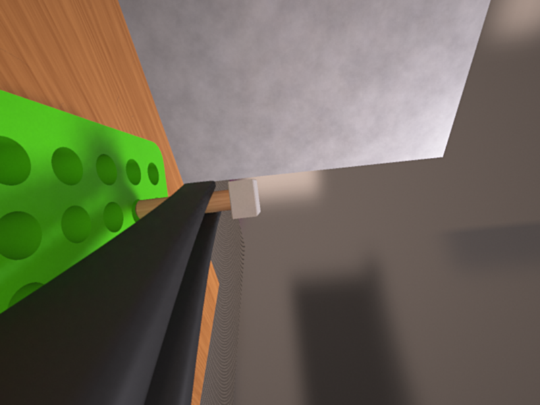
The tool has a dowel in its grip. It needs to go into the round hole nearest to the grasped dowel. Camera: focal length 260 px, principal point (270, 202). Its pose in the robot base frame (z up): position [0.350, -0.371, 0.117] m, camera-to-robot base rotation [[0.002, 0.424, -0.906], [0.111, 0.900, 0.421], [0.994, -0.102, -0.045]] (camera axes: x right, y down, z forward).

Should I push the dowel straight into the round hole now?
Yes. It's lined up and straight, so slide it straight in.

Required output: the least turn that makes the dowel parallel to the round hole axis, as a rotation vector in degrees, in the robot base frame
[-1, 0, 0]

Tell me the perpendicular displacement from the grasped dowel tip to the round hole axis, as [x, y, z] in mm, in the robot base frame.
[0.1, 1.1, 0.0]

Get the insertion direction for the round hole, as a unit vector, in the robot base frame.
[0.00, 0.00, -1.00]

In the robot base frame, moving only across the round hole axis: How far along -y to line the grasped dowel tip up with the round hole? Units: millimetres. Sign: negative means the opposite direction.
-1
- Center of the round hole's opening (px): (139, 212)
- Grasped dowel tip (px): (139, 210)
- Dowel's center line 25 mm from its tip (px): (184, 205)
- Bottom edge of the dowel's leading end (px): (140, 217)
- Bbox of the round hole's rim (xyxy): [131, 199, 146, 225]
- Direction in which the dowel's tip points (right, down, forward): [-0.99, 0.11, 0.05]
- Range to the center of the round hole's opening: 15.7 cm
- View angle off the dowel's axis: 61 degrees
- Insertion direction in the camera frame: [-0.99, 0.10, 0.05]
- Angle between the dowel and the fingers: 90 degrees

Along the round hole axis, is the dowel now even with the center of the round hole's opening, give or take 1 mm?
Yes
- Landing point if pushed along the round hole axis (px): (138, 210)
